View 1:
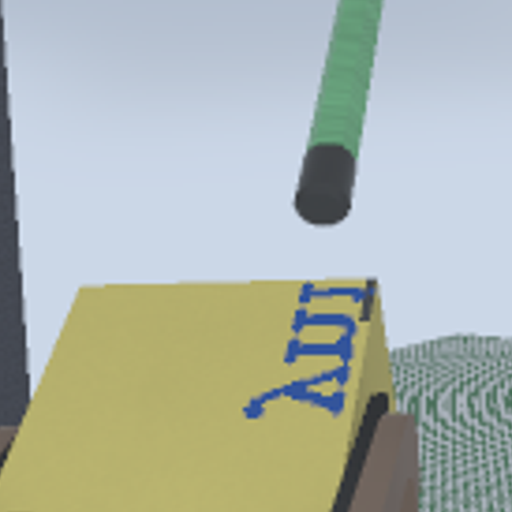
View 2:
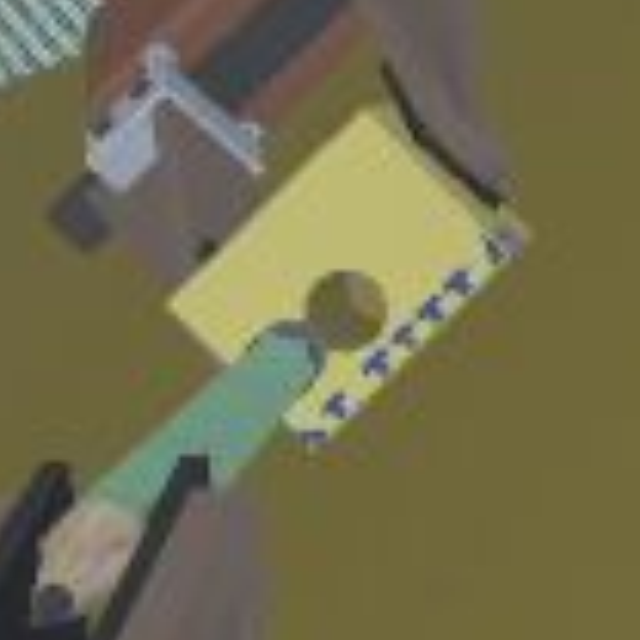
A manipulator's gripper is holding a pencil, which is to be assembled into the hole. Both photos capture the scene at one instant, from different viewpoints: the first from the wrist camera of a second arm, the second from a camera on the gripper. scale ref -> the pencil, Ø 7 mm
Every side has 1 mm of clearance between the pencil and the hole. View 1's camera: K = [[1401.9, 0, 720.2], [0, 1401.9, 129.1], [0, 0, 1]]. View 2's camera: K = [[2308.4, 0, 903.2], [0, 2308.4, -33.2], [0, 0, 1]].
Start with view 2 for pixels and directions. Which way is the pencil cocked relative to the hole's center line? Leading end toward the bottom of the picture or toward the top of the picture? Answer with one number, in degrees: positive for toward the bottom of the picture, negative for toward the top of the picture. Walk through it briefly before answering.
Leading end at (292, 353)
50 mm back along its center line: (212, 437)
If it were straight, that would be at (174, 439)
The difference has a component of 1.7 px toward the top of the picture
At about 13.36 px/mm, that's 1.7 / 13.36 = 0.1 mm
Its back end leans asin(0.1 / 50) = 0° that way
Answer: 0
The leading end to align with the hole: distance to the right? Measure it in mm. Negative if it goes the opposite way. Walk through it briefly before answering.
Leading end at (292, 353), hole at (345, 311)
Gap along the axis ≈ 28.9 mm
Pushed straight in, it lands at (339, 319)
Its miss has a component of 6.4 px to the left
Scale that way ≈ 9.3 px/mm
Offset = 6.4 / 9.3 = 0.7 mm
Answer: 0.7
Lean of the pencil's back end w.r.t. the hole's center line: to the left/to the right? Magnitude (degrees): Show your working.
Leading end at (292, 353)
50 mm back along its center line: (212, 437)
If it were straight, that would be at (174, 439)
The difference has a component of 37.5 px to the right
At about 13.57 px/mm, that's 37.5 / 13.57 = 2.8 mm
Its back end leans asin(2.8 / 50) = 3° that way, so its leading end points to the left
Answer: right, 3°
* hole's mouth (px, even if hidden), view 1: (271, 376)
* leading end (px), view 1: (321, 209)
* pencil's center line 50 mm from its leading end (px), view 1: (358, 15)
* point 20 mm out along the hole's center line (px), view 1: (300, 255)
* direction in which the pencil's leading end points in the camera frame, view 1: [0.12, 0.56, -0.82]
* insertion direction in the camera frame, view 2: [-0.09, 0.04, 1.00]
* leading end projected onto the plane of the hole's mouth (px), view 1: (281, 376)
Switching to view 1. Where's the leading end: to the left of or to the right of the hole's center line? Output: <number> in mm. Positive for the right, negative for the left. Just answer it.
1.1
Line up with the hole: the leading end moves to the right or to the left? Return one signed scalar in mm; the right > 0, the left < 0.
-1.1
